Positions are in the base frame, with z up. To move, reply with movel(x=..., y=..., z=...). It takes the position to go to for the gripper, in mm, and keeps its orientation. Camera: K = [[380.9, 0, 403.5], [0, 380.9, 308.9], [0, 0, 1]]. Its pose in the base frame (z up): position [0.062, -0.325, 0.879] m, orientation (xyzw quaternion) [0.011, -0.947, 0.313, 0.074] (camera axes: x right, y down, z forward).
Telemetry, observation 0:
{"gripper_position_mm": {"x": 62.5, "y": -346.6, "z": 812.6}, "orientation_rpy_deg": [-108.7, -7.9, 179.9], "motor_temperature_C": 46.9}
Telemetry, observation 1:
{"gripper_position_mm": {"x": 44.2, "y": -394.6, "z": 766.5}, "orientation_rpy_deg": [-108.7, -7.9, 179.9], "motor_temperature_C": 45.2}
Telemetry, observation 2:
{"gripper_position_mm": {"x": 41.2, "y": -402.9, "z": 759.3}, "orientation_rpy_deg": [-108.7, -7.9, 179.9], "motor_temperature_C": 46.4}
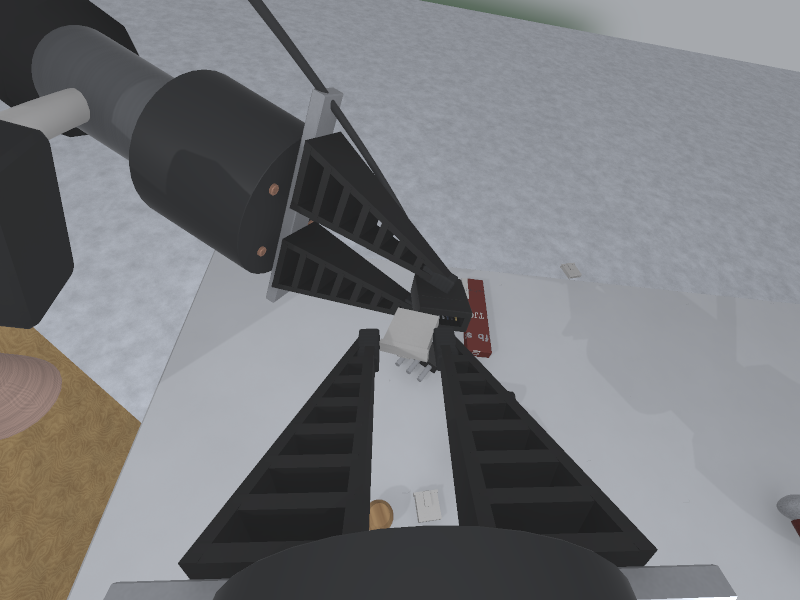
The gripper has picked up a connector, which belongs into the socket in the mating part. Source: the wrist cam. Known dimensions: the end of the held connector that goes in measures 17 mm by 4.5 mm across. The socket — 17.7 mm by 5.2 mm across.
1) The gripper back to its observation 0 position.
movel(x=62.5, y=-346.6, z=812.6)

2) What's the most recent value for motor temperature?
46.4 C
